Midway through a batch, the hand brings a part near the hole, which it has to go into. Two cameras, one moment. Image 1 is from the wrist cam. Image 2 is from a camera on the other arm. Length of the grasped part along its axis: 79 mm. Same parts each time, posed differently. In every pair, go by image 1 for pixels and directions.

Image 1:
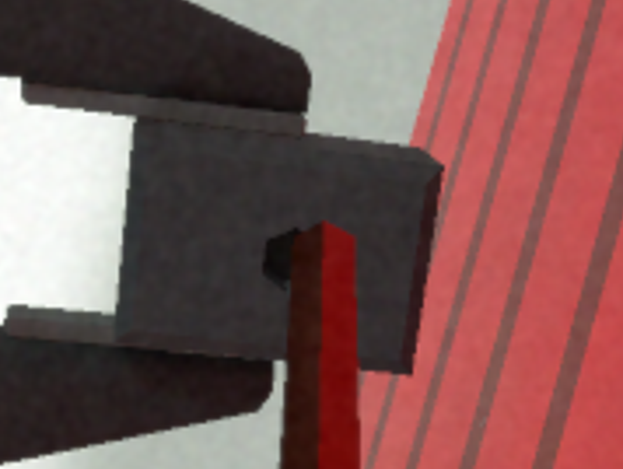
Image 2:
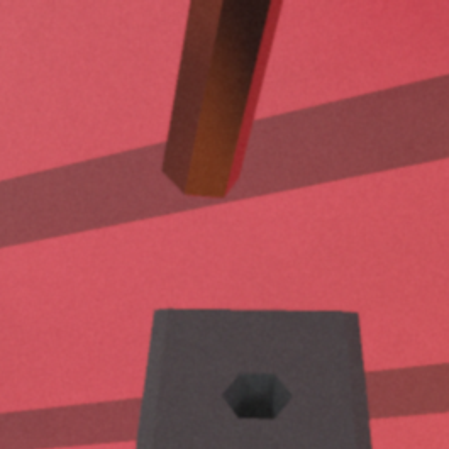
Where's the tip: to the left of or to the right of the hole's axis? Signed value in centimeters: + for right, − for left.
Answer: 0.14
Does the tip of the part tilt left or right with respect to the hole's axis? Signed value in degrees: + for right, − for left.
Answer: 5
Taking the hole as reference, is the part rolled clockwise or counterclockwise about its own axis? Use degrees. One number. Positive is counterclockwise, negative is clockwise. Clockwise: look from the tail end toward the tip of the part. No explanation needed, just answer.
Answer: 9
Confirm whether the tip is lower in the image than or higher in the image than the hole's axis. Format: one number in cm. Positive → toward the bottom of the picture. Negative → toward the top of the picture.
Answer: -0.44
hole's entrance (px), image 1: [292, 261]
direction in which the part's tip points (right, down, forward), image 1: [-0.01, -0.51, 0.86]

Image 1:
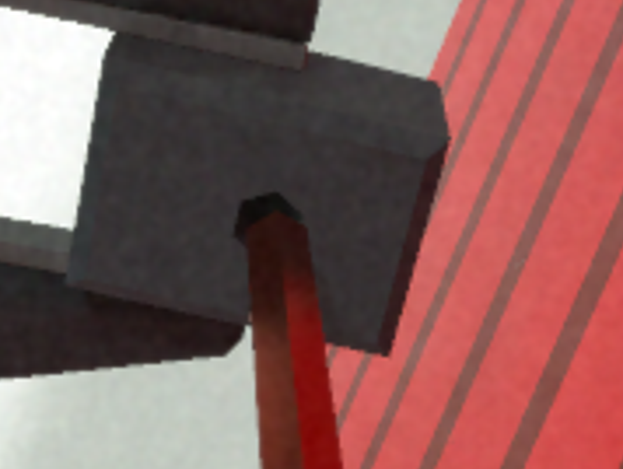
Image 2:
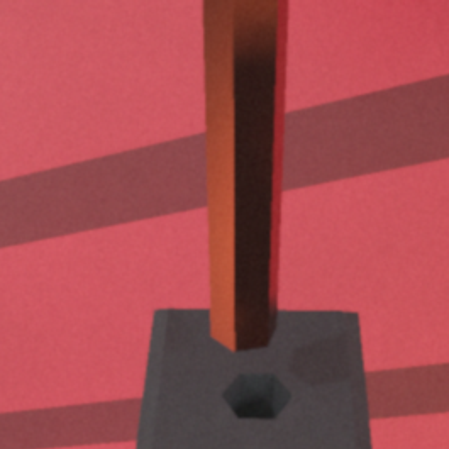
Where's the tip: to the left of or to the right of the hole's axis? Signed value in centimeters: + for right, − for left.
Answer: 0.09
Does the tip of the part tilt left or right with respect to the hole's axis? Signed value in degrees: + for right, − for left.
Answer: -4
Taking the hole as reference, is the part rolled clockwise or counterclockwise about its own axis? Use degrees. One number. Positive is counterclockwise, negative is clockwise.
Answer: 15
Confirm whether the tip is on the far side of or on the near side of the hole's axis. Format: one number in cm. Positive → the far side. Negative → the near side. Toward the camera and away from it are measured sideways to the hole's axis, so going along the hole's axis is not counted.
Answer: -0.11
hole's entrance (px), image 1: [268, 226]
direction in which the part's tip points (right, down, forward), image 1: [-0.07, -0.52, 0.85]

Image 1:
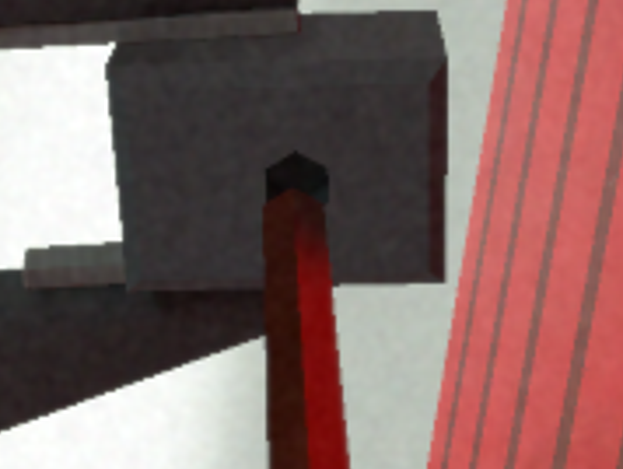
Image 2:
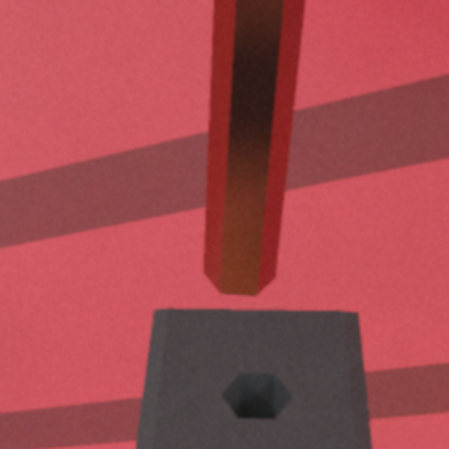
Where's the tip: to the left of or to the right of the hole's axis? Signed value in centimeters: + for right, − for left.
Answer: -0.01
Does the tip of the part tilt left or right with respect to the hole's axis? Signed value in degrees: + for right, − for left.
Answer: -3
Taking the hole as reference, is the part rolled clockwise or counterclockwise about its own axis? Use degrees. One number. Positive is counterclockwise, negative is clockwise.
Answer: -1
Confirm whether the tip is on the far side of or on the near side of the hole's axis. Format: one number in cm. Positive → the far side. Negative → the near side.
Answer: -0.16
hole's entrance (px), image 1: [297, 186]
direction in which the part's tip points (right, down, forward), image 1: [-0.05, -0.56, 0.83]

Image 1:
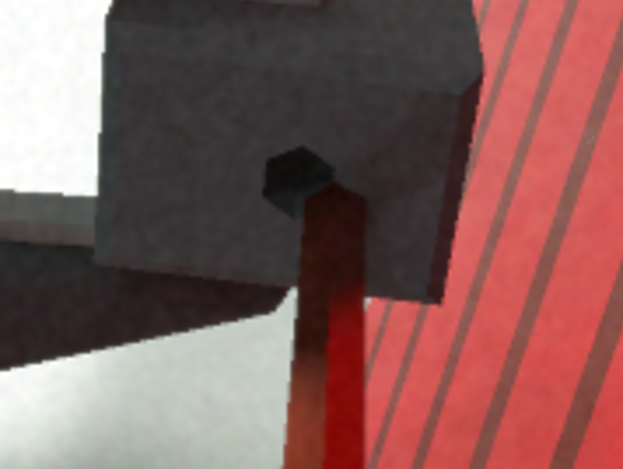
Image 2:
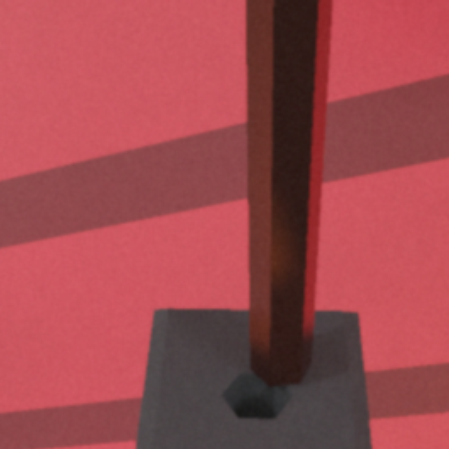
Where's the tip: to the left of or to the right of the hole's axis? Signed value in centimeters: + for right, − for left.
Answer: 0.32
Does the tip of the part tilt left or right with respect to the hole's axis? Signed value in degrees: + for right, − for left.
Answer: 0
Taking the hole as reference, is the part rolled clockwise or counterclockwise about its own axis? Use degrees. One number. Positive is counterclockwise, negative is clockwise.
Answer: 8
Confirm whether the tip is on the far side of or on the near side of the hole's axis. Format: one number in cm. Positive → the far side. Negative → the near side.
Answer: 0.24
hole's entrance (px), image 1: [298, 183]
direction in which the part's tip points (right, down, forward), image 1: [0.01, -0.57, 0.82]

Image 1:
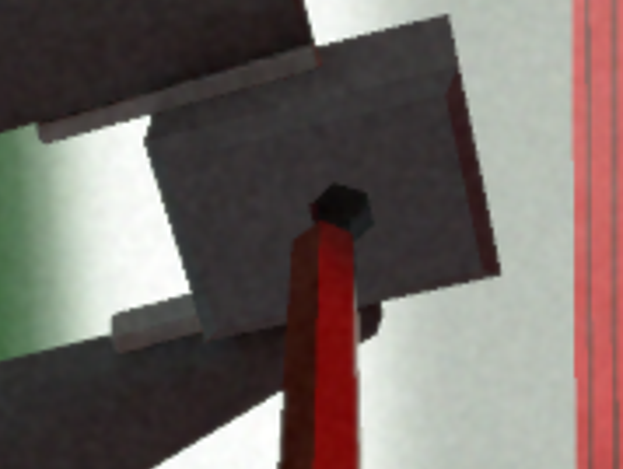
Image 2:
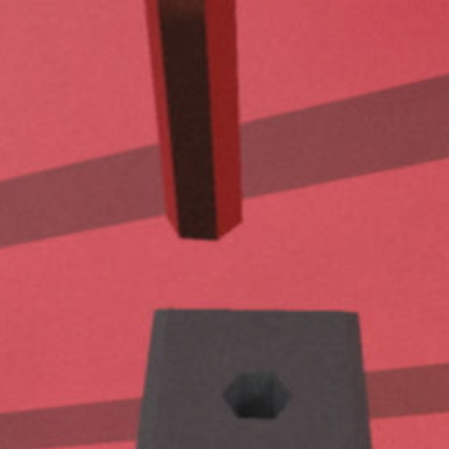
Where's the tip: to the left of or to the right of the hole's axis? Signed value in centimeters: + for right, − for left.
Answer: -0.15
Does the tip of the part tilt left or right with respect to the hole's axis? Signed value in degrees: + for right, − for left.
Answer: 0
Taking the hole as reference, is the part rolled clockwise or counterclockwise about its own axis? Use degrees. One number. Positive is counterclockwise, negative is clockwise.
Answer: -7
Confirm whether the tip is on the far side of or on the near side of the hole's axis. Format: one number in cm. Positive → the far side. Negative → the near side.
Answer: -0.40
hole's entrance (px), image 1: [341, 215]
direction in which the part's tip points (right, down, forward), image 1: [-0.01, -0.51, 0.86]
